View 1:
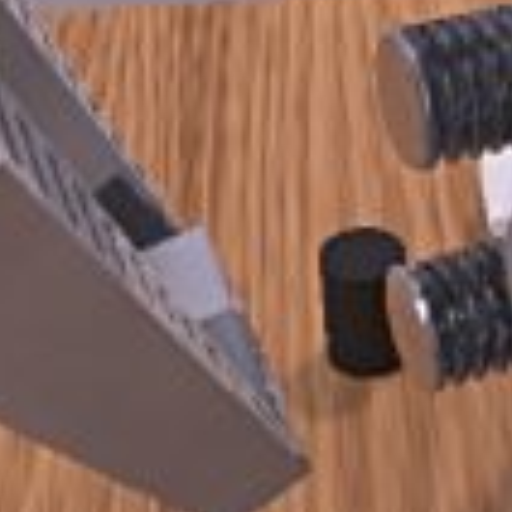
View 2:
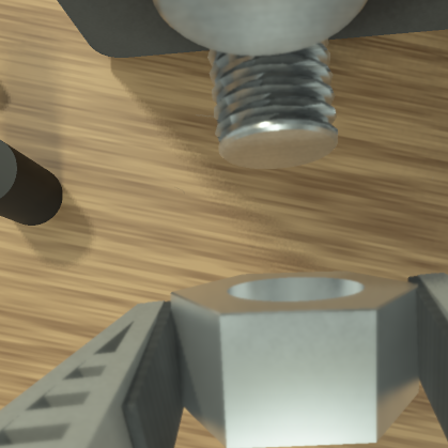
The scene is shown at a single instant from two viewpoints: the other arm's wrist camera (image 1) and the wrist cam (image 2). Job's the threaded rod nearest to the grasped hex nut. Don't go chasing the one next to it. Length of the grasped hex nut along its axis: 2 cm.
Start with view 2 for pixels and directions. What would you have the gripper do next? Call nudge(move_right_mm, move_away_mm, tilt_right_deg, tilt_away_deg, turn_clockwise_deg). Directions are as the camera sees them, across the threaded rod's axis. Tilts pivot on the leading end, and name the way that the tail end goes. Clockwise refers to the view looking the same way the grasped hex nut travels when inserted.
nudge(-0.5, 5.9, 4, -15, 0)
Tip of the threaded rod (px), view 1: (408, 331)
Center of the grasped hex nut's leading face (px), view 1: (256, 347)
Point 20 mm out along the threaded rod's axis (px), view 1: (298, 361)
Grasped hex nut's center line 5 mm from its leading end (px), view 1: (229, 359)
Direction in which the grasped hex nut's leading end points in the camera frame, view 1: [0.90, -0.39, 0.20]
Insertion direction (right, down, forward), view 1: [0.88, -0.24, 0.41]
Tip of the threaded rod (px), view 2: (279, 151)
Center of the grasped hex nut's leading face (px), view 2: (296, 287)
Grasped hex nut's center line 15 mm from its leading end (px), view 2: (298, 368)
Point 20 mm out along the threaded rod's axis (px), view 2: (289, 253)
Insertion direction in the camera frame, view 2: [-0.10, -0.99, 0.08]
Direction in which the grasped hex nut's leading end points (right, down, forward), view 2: [-0.03, -0.99, -0.17]
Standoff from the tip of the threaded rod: 27 mm
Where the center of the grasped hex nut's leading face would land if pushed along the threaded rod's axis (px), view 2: (280, 139)
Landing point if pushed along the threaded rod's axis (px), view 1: (408, 306)
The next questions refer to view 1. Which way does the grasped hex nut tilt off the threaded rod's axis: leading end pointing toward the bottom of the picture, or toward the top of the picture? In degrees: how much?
8 degrees up
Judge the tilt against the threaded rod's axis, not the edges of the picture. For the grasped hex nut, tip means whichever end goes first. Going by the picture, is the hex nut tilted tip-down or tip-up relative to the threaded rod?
tip-up
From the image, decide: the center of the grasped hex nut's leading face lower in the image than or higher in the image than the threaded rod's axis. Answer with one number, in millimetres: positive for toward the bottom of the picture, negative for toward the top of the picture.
-4
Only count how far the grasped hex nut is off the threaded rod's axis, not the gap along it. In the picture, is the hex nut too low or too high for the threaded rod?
It's too high in the picture.
